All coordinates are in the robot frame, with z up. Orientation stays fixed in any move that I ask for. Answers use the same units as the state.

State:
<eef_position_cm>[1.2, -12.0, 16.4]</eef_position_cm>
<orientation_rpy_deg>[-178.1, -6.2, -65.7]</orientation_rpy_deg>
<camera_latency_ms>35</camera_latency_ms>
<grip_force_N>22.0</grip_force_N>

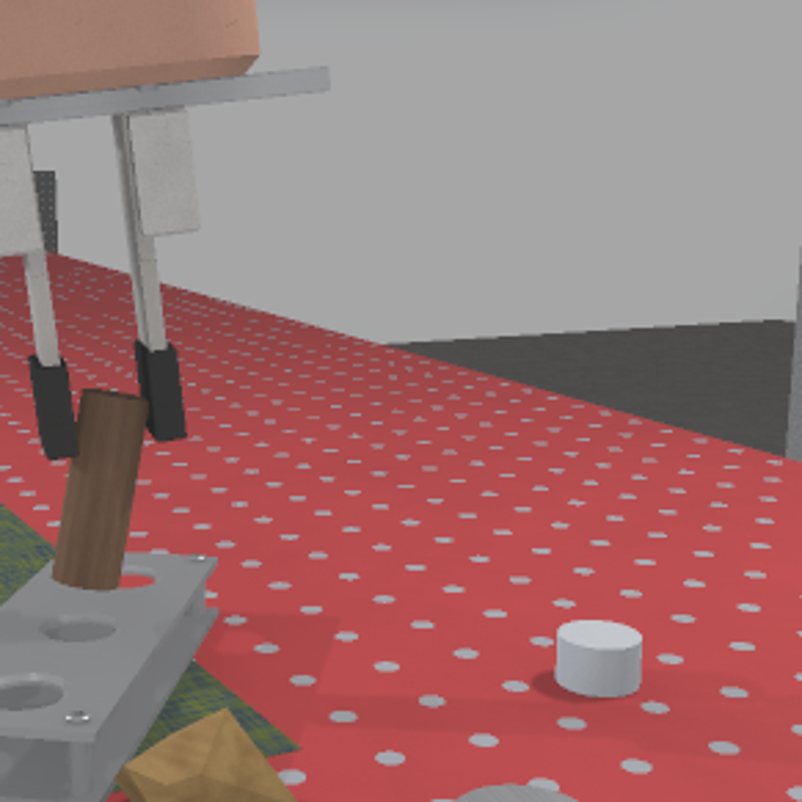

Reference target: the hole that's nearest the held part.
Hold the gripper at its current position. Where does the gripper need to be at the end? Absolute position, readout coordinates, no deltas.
[1.2, -12.0, 16.4]
